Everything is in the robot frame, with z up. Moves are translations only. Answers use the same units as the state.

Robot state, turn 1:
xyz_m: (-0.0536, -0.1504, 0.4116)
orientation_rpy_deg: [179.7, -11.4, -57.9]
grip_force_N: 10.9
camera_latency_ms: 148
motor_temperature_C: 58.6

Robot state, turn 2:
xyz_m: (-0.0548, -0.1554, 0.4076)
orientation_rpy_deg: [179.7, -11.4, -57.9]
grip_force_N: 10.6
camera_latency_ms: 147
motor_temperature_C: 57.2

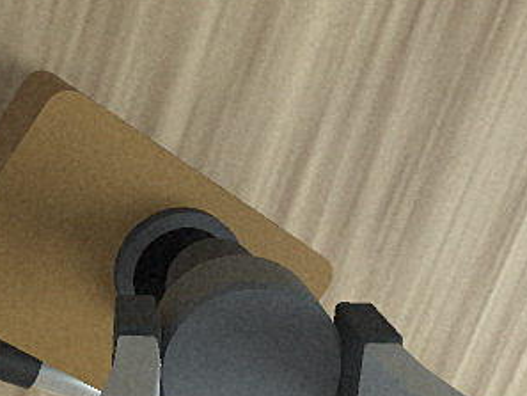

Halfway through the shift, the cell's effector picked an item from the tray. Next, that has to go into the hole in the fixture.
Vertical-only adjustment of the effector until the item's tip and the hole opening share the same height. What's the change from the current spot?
(0.0000, 0.0000, -0.0090)

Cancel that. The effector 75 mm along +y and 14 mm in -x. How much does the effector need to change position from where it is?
(-0.0140, 0.0750, 0.0000)

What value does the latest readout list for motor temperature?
57.2 C
